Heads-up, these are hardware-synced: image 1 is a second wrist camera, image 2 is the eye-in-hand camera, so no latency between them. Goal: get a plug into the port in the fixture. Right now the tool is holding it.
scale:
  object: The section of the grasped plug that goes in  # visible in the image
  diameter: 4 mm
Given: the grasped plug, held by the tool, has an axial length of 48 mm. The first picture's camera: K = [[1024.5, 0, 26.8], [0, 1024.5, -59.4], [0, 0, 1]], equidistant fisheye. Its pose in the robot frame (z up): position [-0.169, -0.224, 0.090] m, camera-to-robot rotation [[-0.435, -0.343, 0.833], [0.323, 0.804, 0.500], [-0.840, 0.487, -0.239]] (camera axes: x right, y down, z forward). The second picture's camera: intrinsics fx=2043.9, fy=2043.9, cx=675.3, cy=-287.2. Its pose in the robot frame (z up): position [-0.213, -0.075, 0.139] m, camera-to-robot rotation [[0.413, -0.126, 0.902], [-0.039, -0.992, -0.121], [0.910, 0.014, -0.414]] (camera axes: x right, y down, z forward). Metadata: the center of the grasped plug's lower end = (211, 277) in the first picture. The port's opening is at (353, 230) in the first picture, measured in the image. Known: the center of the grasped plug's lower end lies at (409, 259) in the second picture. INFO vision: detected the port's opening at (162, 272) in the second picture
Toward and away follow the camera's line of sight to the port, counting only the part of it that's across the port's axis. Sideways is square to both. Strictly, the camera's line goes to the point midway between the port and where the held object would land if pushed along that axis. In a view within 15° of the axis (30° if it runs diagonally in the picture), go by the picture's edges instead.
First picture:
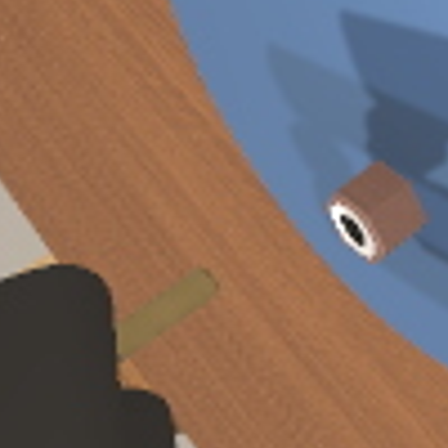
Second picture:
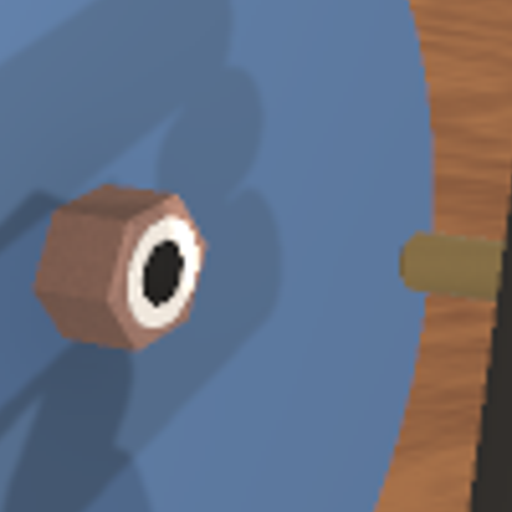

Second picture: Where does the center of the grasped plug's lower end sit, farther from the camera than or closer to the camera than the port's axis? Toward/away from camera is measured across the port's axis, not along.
farther
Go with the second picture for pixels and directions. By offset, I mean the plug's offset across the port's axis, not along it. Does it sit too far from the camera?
Yes.
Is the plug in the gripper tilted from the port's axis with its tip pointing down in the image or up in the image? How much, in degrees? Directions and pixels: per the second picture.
down, 0.8°
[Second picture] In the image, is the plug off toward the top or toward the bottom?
Top
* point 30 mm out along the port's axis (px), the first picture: (140, 383)
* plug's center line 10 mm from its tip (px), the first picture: (141, 327)
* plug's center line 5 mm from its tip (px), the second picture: (471, 267)
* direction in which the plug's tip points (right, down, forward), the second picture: [-0.91, 0.00, 0.42]
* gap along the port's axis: 16 mm
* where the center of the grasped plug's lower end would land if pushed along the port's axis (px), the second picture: (223, 232)
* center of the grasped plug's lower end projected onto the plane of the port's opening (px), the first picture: (316, 201)
